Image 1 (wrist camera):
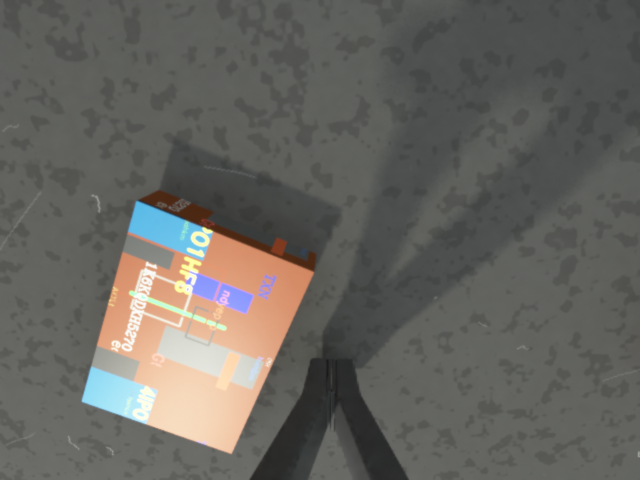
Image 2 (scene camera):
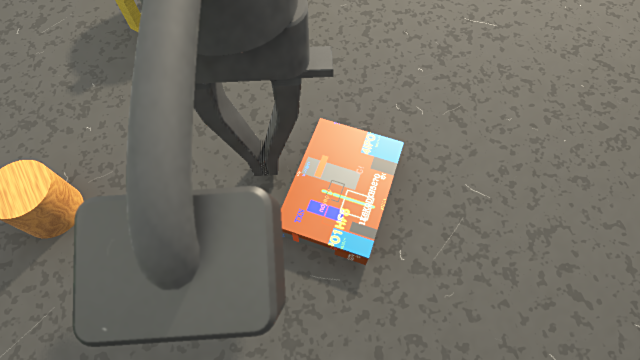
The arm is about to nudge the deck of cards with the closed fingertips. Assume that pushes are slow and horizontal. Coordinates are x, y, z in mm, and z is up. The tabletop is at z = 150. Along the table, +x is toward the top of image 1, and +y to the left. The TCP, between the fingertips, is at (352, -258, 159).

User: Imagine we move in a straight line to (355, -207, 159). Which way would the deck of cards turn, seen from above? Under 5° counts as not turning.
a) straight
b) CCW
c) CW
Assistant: c

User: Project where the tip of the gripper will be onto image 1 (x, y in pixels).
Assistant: (213, 369)

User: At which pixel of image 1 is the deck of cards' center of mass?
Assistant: (197, 328)

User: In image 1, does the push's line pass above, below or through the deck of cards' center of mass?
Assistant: Below it

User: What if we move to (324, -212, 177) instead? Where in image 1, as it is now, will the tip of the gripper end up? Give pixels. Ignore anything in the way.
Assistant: (219, 458)

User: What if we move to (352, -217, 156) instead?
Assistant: (239, 371)
